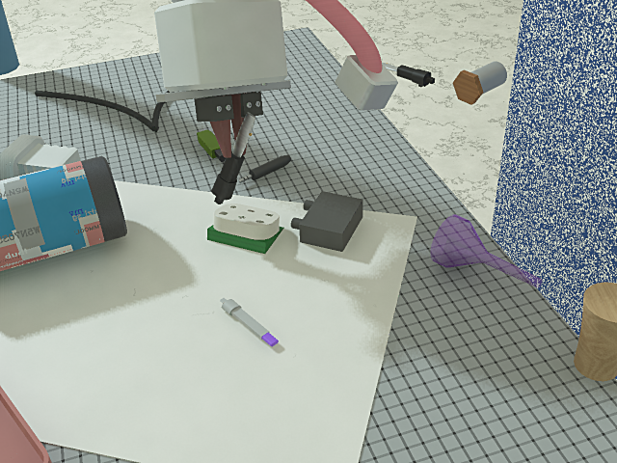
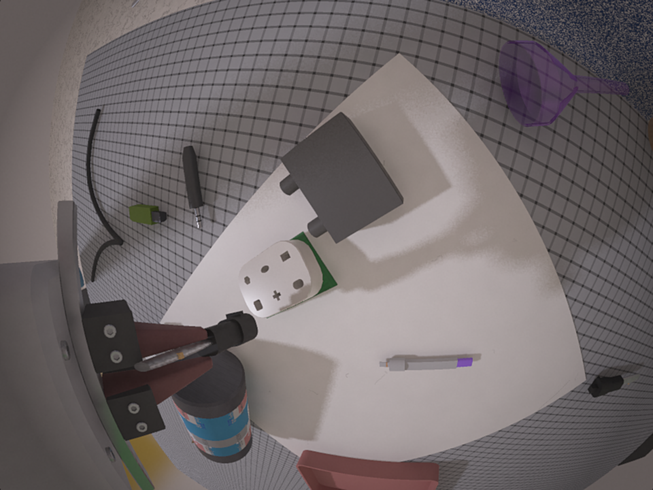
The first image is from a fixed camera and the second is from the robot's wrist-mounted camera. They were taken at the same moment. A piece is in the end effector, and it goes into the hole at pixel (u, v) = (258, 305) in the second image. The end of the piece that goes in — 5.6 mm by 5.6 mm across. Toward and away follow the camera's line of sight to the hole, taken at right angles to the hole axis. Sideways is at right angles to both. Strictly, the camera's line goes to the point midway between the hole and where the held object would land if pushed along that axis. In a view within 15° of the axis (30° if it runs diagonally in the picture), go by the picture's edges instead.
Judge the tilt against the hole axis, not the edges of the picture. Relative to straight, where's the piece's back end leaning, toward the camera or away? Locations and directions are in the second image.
It's leaning toward the camera.

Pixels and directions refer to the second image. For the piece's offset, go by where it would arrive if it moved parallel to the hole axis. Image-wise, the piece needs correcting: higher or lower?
Higher
